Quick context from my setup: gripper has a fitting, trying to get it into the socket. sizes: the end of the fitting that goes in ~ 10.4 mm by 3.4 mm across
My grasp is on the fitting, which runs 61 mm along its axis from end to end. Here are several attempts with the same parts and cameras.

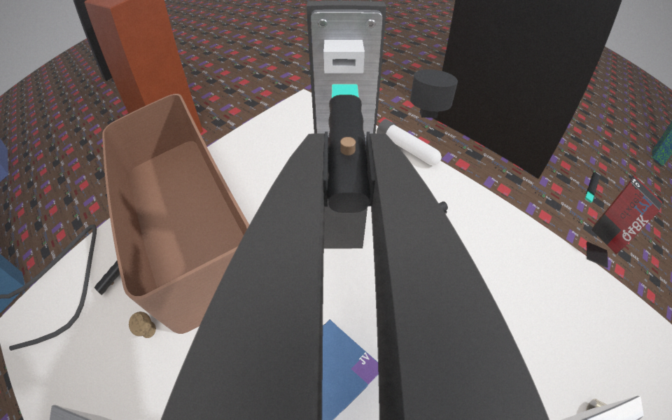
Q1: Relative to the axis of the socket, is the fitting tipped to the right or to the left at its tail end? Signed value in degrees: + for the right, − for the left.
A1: 0
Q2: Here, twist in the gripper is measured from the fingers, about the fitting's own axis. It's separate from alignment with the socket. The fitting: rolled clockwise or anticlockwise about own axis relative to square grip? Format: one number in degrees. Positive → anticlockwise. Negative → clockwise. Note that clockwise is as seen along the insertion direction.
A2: 0
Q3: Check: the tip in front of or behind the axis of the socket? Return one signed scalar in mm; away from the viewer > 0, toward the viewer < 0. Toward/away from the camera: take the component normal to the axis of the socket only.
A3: 2.4
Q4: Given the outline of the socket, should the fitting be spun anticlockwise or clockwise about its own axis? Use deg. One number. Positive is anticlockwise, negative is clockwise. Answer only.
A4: 0
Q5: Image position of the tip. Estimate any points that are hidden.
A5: (344, 87)
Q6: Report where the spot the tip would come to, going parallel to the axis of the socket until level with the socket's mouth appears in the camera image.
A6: (343, 67)
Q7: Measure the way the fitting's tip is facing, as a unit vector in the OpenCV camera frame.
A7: [0.00, -0.79, 0.61]

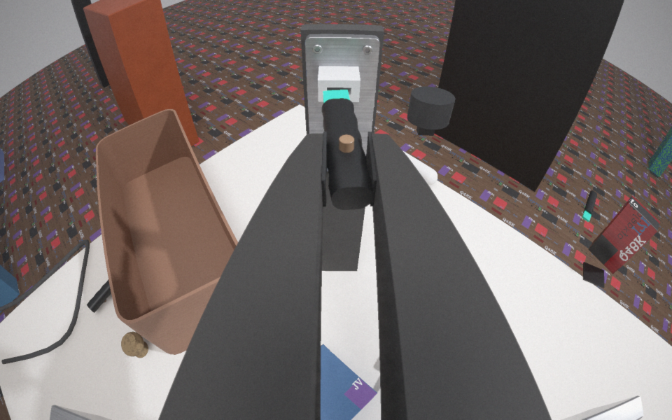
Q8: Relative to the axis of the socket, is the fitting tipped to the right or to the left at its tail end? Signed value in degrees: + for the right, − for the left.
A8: 5
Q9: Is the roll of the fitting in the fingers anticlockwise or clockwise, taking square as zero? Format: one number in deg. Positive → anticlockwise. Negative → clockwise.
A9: 0
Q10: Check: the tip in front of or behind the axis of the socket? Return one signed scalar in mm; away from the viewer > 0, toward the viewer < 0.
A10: -2.2
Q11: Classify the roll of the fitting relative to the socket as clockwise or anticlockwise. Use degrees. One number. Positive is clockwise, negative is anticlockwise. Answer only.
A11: -1
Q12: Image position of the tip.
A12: (335, 93)
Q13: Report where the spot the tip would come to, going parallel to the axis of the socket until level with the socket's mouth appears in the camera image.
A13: (335, 86)
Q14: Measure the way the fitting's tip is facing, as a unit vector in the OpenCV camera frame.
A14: [-0.08, -0.74, 0.67]

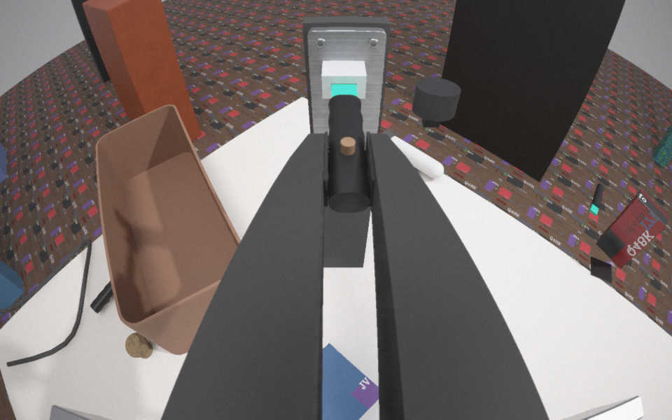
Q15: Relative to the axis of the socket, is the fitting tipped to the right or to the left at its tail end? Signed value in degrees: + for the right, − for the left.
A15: 0
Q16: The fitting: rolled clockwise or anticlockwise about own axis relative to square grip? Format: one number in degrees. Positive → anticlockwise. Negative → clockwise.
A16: 0
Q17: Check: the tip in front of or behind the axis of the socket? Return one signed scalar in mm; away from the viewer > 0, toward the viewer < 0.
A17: 0.0
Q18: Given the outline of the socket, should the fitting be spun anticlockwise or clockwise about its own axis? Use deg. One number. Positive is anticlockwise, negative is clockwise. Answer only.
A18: 0
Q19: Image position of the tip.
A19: (344, 87)
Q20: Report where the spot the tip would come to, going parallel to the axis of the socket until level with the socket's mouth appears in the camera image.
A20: (344, 87)
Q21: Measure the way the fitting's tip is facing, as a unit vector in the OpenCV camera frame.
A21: [-0.01, -0.79, 0.61]

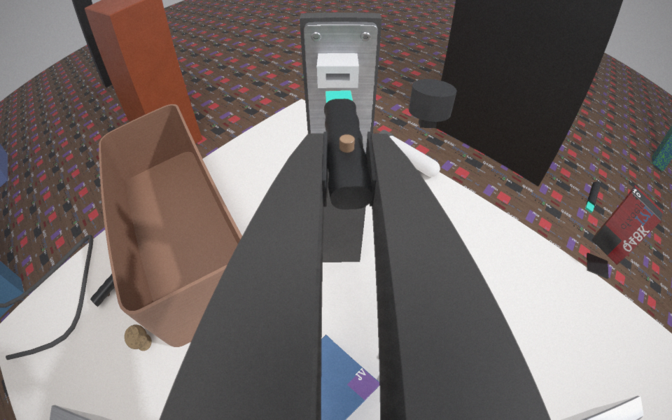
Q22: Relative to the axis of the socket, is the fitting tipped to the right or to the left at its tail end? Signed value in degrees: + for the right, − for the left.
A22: 3
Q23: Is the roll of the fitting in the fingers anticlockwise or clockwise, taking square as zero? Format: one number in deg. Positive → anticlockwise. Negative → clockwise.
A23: 0
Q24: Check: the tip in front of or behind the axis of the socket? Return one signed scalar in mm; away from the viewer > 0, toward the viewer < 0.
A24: 2.3
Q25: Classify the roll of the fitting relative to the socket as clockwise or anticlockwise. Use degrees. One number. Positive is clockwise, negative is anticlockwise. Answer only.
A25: 0
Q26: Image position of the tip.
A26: (338, 94)
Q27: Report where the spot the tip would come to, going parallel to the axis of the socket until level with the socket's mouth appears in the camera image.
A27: (338, 81)
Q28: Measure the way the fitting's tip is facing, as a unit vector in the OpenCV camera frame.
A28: [-0.05, -0.74, 0.67]

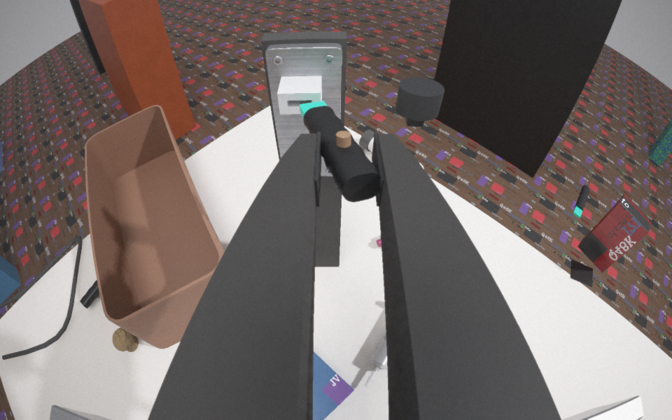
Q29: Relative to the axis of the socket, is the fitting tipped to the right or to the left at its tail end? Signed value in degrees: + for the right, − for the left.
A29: 14
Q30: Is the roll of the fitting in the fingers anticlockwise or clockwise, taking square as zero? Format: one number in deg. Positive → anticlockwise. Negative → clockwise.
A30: 2
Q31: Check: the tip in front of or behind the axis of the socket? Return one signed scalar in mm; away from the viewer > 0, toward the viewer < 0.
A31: -0.9
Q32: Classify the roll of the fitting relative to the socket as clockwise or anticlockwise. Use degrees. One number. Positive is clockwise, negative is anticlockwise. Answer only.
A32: -1
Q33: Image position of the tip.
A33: (311, 106)
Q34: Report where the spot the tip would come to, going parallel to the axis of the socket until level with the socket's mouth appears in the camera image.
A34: (311, 103)
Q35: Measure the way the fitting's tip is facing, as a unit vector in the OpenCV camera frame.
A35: [-0.29, -0.62, 0.73]

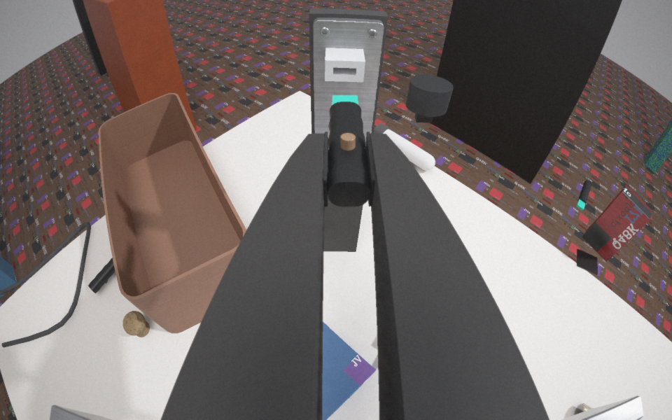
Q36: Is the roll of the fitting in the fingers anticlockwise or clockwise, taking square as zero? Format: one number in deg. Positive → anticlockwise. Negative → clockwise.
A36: 0
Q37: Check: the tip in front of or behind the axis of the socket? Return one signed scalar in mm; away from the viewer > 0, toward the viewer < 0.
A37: 3.3
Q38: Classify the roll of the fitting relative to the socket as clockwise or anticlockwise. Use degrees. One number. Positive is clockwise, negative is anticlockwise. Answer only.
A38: -2
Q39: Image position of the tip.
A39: (344, 98)
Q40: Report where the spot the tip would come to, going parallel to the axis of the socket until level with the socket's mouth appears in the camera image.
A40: (343, 77)
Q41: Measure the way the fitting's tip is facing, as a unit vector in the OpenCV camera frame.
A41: [0.00, -0.70, 0.72]

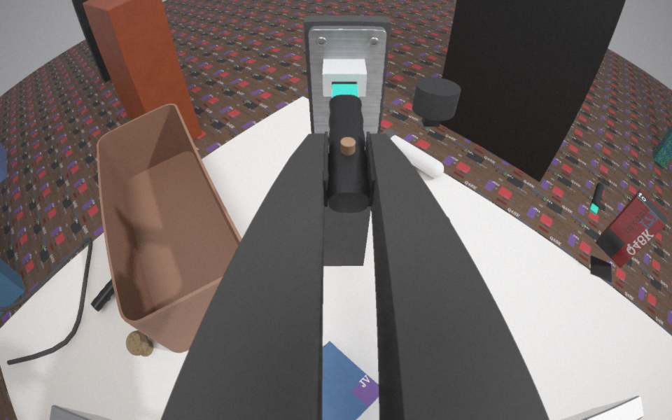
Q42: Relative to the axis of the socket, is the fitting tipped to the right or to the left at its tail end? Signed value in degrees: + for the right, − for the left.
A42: 0
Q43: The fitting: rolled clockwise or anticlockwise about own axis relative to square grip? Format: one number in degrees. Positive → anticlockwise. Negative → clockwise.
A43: 0
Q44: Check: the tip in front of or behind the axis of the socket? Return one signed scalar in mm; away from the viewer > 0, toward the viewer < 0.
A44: 0.0
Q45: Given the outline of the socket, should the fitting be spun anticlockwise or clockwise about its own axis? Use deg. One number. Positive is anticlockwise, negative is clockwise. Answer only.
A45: 0
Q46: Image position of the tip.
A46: (344, 87)
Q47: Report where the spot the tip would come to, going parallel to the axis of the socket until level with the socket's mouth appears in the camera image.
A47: (344, 85)
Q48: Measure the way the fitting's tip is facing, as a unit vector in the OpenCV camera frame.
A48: [0.00, -0.79, 0.61]
